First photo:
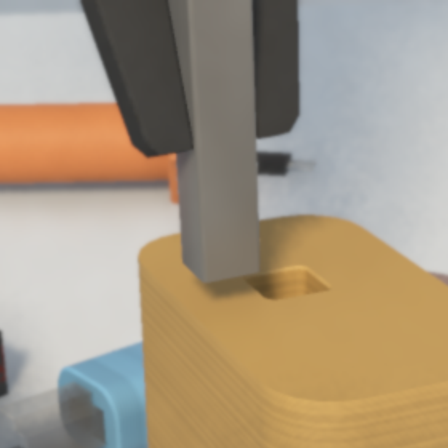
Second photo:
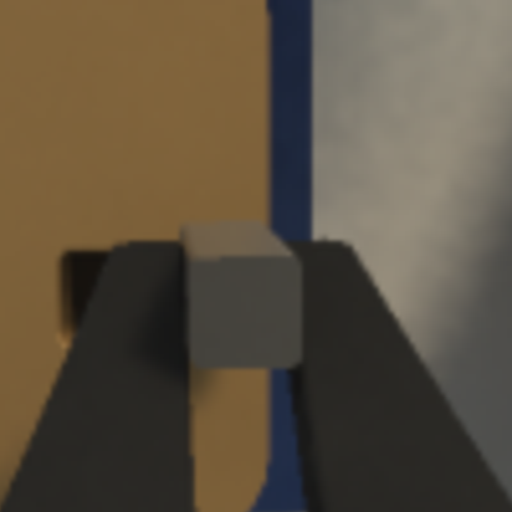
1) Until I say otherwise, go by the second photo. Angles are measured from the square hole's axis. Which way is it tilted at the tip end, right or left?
left
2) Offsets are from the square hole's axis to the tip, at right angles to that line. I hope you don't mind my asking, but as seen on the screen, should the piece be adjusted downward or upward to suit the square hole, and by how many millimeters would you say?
Downward, 3.8 mm
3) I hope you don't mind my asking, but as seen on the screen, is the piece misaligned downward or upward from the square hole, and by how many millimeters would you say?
Upward, 3.8 mm
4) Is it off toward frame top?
Yes
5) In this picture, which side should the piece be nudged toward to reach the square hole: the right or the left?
It should be nudged toward the left.
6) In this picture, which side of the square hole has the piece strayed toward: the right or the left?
It has strayed toward the right.
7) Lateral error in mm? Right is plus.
10.8 mm
